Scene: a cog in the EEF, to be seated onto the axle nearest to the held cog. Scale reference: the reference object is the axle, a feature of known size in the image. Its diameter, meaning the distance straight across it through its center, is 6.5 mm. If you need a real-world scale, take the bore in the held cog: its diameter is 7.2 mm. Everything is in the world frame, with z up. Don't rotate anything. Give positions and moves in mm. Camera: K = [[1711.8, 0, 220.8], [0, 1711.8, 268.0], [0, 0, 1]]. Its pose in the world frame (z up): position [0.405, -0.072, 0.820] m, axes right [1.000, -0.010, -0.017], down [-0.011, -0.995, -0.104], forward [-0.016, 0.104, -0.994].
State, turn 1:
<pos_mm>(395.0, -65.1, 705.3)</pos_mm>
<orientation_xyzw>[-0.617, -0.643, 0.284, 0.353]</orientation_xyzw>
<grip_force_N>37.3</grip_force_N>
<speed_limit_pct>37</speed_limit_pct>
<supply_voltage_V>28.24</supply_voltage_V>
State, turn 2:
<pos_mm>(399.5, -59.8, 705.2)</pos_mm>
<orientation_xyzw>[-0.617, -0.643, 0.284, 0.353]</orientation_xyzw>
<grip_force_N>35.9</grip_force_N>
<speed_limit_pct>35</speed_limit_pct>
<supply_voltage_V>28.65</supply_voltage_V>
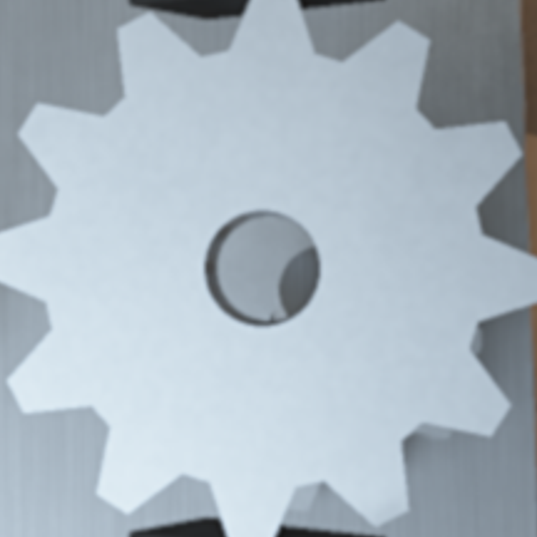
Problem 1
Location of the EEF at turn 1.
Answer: (395.0, -65.1, 705.3)
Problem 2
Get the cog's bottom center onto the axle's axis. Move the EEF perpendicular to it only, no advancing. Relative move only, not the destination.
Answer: (3.9, -1.1, 0.0)
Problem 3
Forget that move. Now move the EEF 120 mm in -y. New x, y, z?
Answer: (399.5, -179.8, 705.2)
